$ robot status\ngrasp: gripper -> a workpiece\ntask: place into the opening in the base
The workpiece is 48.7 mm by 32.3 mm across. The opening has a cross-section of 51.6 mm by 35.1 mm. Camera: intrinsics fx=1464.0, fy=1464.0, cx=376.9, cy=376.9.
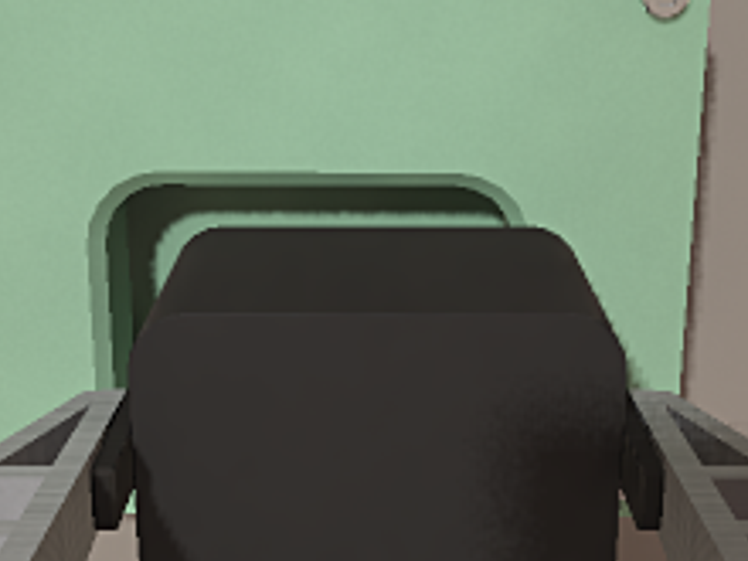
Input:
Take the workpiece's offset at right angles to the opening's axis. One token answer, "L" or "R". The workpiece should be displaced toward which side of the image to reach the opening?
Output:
L
